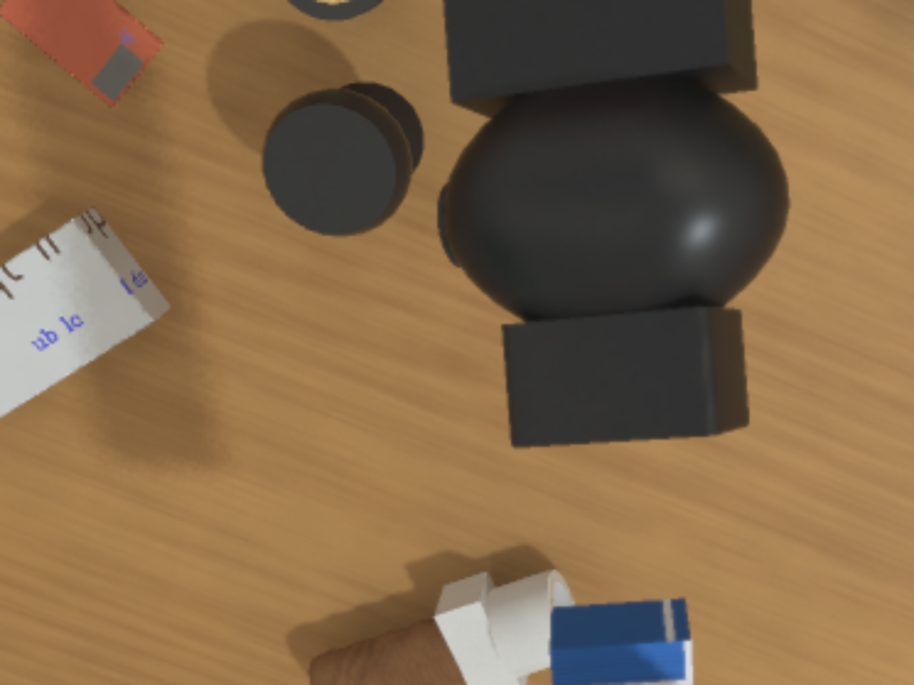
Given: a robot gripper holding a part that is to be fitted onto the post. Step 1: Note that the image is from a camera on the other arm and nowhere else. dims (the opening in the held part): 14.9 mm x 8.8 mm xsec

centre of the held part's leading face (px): [633, 437]
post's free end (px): [619, 623]
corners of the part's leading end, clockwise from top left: [507, 449], [561, 437], [752, 425], [717, 436]
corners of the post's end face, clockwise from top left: [551, 607], [685, 597], [691, 640], [549, 650]
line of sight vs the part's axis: 87°
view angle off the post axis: 58°
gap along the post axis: 19 mm
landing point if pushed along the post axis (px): [643, 604]

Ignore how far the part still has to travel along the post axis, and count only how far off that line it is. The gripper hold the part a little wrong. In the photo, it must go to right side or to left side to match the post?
Left side

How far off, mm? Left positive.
-3 mm

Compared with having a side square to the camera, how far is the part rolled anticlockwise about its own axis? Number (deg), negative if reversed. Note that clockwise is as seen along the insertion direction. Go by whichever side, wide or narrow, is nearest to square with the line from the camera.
-18

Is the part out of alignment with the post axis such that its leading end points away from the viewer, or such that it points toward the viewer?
toward

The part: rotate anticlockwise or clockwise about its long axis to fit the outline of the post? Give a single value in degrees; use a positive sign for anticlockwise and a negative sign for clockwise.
18

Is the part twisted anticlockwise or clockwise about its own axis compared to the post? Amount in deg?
clockwise, 18°

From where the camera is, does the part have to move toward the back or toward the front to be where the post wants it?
front

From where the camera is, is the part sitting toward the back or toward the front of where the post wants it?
back

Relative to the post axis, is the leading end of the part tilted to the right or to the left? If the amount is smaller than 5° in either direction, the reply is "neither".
neither
